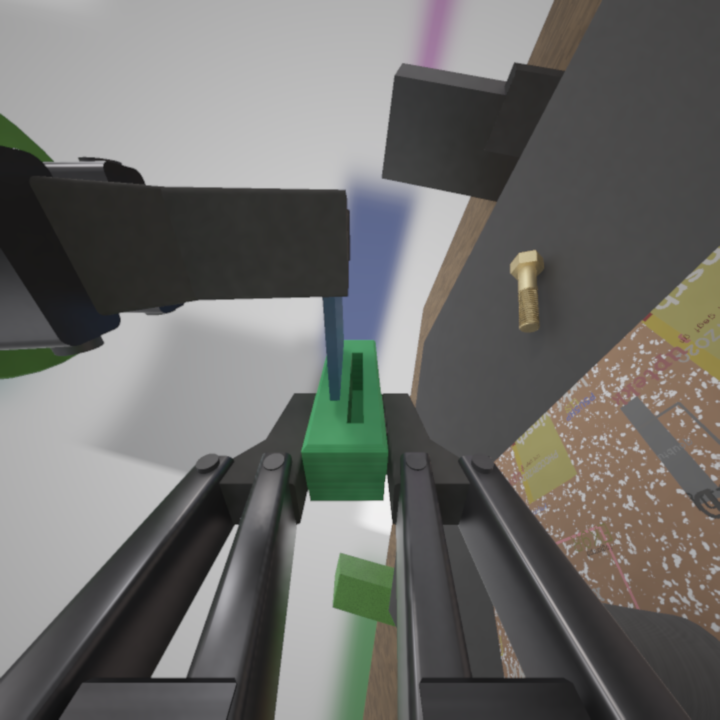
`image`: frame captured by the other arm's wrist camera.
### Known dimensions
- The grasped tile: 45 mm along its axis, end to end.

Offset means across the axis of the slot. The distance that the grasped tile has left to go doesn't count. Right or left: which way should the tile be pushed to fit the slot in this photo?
It should be pushed to the right.
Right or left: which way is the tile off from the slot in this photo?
It's off to the left.
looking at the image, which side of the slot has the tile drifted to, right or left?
left
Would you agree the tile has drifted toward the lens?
No
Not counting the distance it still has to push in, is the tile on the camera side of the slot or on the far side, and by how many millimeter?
On the far side, 4 mm.
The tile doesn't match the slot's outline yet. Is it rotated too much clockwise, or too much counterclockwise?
It's rotated too much counterclockwise.
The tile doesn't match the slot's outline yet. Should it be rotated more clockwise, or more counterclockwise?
It should be rotated more clockwise.
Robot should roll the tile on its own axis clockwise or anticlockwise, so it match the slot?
clockwise
